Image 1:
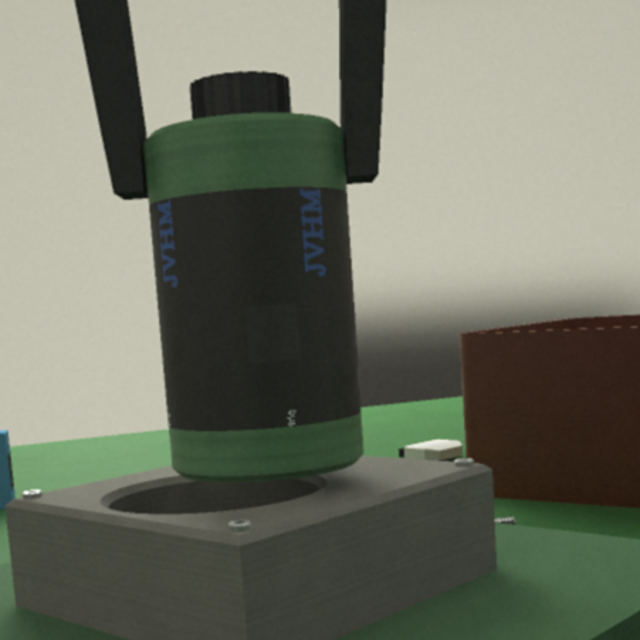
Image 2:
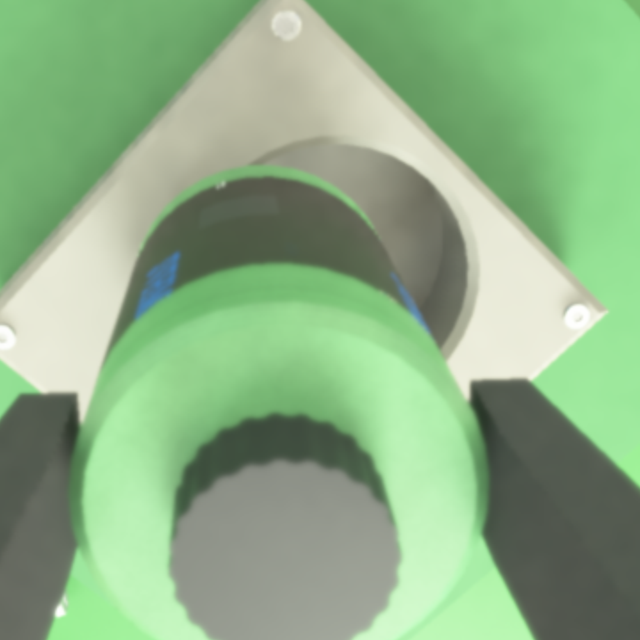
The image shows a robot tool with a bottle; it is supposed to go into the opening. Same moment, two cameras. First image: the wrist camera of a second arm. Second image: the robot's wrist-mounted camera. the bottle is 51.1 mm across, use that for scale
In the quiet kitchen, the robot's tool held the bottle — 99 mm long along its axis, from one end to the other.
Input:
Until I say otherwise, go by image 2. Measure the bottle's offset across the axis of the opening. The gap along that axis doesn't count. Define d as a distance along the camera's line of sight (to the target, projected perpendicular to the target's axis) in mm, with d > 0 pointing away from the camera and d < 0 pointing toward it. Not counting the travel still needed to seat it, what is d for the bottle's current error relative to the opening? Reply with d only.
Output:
-3
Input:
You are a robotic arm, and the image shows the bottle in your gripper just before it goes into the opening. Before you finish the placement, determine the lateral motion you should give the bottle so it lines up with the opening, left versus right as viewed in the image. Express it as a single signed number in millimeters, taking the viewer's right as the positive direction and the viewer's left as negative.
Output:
+15 mm
